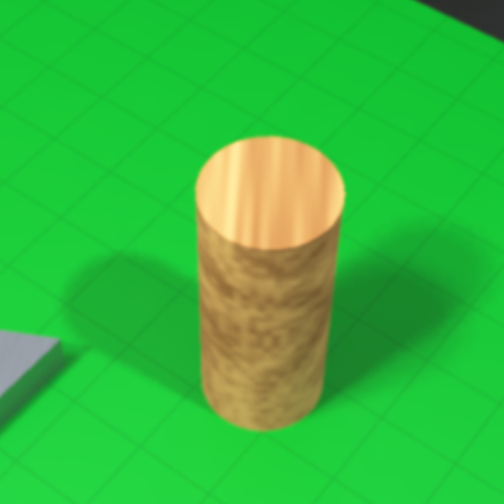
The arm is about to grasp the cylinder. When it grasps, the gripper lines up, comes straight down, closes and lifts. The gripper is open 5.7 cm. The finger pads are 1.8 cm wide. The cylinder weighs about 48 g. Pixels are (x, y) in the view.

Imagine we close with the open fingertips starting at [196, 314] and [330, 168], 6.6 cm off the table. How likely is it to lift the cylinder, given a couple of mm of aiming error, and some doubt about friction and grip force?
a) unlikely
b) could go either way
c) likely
c
